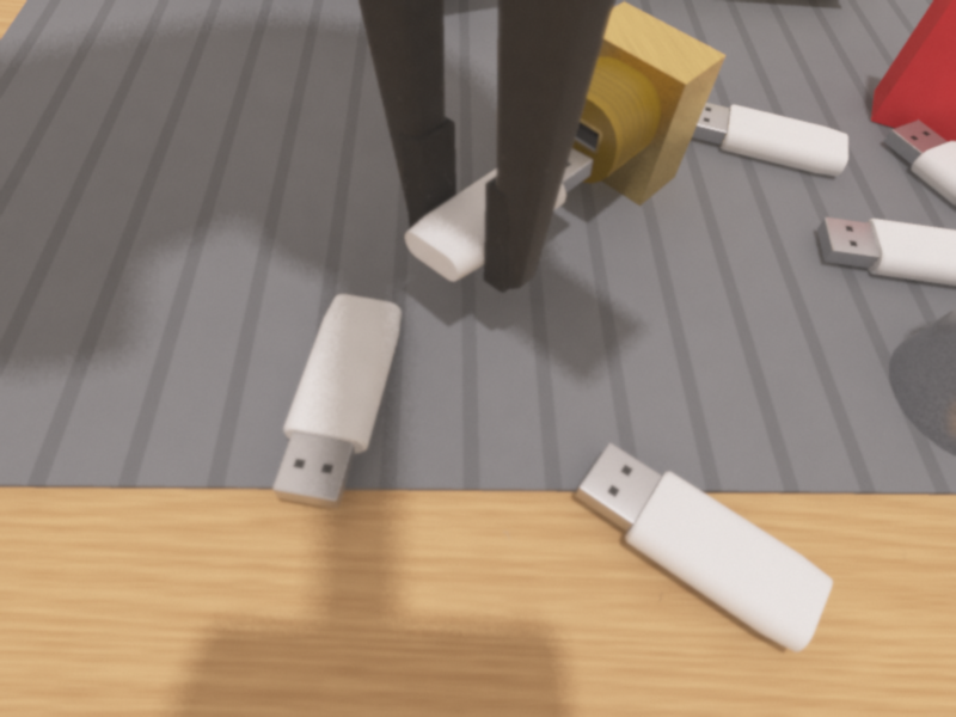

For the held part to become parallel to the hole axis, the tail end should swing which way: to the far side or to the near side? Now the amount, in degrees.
0°

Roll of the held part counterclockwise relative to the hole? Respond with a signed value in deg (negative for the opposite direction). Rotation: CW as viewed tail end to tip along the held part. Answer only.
5

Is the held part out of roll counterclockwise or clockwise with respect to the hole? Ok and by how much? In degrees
5° counterclockwise

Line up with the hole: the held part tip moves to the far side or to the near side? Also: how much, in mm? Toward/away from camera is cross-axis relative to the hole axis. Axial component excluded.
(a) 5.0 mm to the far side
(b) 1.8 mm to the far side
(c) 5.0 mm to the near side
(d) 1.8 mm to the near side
d

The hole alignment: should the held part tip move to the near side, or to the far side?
Near side

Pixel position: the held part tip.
x=571, y=156

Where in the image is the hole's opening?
x=576, y=129

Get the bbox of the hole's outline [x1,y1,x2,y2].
[554, 107, 600, 151]

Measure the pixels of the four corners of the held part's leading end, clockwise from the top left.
x=552, y=137, x=593, y=159, x=590, y=175, x=550, y=153

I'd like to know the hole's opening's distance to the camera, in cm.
16.2 cm

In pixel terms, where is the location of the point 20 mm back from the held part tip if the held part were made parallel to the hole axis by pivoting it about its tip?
x=514, y=196

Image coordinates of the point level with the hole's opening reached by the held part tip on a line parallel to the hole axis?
x=582, y=148
